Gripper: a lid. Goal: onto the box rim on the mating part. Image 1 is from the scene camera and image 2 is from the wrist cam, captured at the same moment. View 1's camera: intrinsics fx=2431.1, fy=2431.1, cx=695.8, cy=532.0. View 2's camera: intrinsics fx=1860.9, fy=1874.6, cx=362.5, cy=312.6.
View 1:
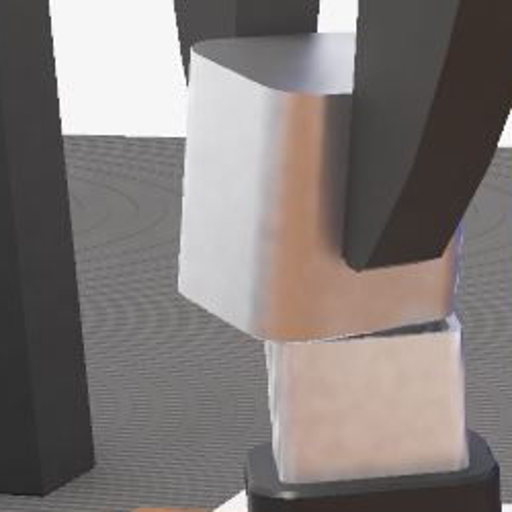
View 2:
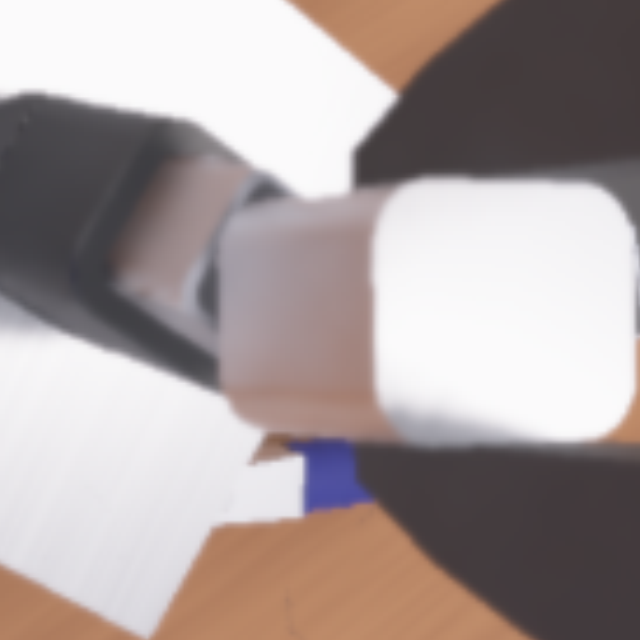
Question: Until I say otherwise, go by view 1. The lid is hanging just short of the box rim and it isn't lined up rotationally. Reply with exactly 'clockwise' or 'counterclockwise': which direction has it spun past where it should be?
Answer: counterclockwise

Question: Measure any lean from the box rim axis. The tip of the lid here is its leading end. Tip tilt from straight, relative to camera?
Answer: 7° away from the camera.

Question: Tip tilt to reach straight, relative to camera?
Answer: 7° toward the camera.

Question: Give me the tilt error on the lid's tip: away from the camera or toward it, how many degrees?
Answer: Away from the camera, 7°

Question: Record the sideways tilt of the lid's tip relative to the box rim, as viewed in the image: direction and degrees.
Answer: Left, 8°

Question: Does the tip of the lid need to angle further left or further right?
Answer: Further right

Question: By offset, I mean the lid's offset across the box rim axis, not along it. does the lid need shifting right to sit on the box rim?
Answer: yes

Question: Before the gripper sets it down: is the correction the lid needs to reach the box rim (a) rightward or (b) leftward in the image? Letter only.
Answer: a

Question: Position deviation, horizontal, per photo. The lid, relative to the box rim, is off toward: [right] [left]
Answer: Left
